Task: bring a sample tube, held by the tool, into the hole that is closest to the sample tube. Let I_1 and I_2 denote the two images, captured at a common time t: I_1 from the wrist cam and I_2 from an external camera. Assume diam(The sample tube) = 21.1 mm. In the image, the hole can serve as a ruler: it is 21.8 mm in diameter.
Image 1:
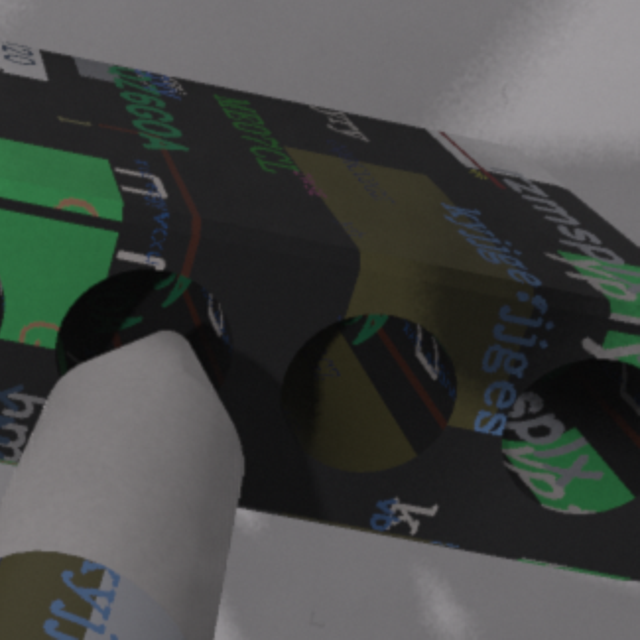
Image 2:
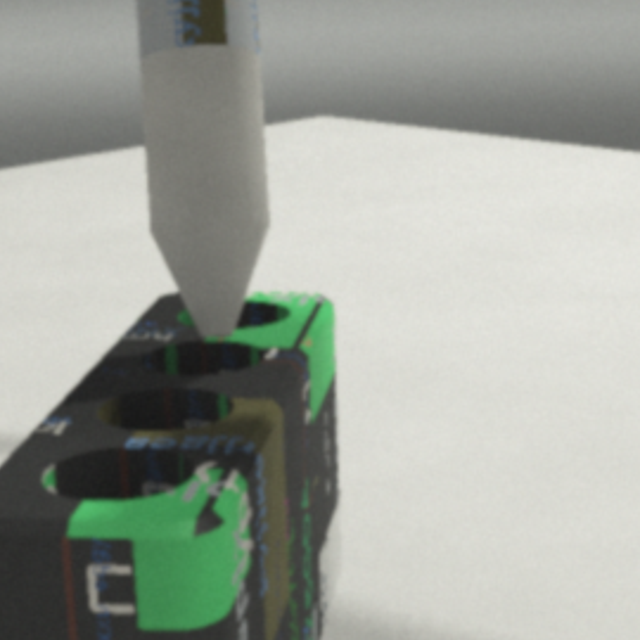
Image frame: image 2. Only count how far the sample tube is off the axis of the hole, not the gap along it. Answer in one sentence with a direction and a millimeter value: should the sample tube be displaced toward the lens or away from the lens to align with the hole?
It should be displaced 2 mm away from the lens.

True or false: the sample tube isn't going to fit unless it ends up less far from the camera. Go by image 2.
False

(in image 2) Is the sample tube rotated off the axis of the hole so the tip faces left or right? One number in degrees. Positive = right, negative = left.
1

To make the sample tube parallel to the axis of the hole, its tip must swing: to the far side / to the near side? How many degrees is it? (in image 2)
far side, 20°

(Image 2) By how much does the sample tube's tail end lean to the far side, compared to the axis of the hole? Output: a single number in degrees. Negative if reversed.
20
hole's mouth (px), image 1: (143,350)
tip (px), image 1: (169,351)
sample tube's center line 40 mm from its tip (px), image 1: (94,591)
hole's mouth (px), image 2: (203,357)
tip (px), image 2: (216,336)
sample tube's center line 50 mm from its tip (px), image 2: (199,53)
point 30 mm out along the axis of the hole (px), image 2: (195,188)
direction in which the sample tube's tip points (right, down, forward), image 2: [0.06, 1.00, -0.07]
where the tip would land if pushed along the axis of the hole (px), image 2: (218,360)
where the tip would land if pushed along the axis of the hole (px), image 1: (162,332)

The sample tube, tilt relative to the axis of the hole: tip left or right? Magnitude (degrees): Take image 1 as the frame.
right, 19°

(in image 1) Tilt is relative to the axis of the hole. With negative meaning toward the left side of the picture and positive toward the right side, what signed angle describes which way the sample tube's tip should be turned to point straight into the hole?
-19°
